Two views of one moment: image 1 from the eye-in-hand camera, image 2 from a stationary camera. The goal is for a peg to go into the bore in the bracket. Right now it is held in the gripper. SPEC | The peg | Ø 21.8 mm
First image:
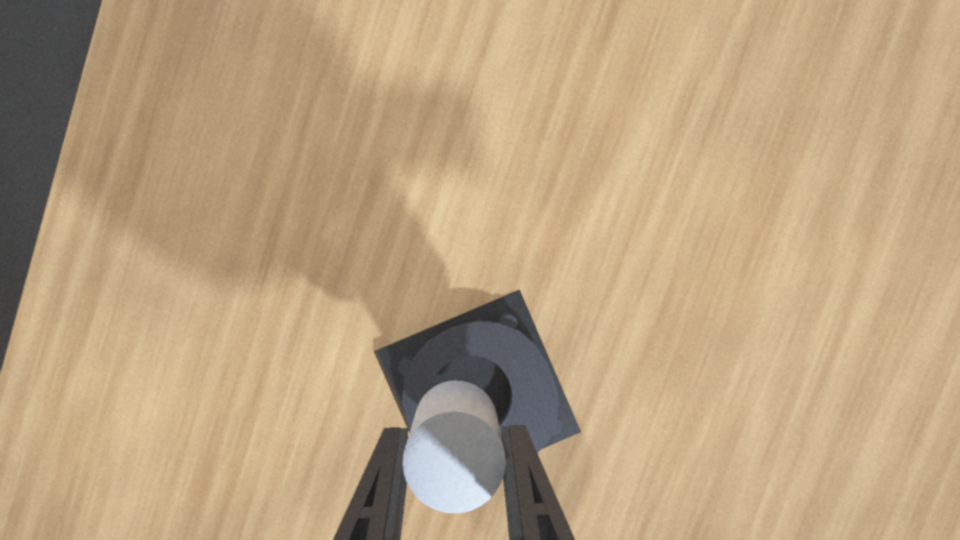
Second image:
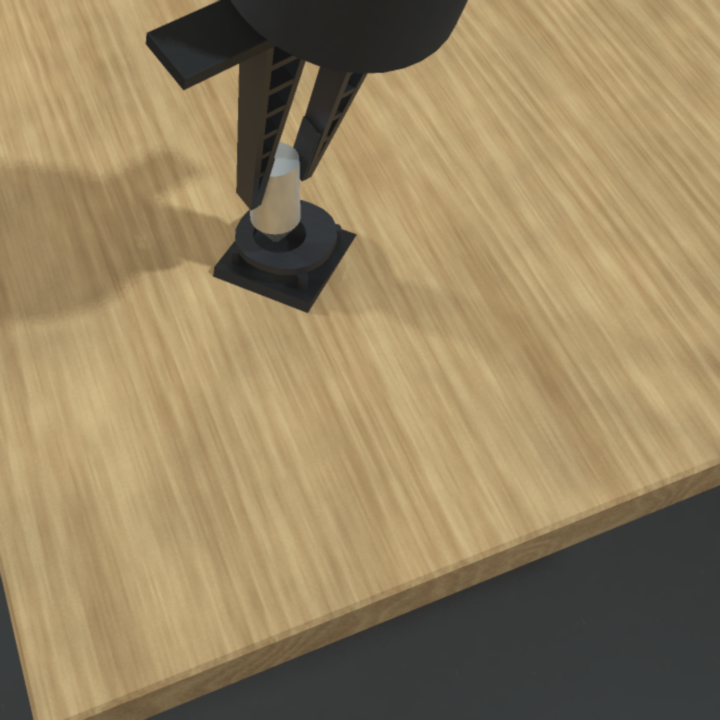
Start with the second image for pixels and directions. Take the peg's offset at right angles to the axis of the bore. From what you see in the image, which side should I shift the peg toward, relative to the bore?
The right
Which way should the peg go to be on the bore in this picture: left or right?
right
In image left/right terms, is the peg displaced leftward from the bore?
Yes
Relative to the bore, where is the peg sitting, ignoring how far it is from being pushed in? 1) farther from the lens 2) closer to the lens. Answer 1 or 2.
2
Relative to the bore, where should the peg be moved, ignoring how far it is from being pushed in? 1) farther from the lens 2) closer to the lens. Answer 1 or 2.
1
